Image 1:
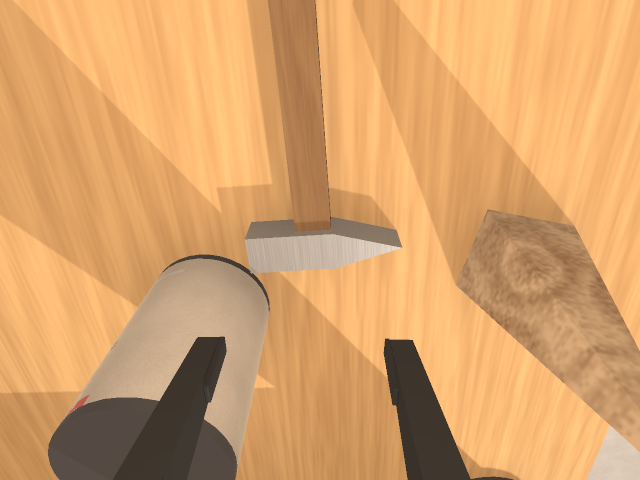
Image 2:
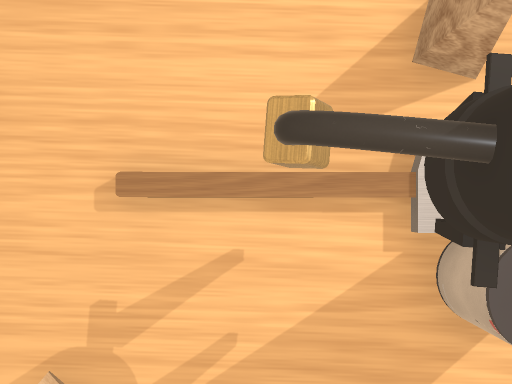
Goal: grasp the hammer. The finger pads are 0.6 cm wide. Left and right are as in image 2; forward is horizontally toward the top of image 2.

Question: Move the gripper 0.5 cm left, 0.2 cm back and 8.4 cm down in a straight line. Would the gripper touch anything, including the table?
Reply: No.
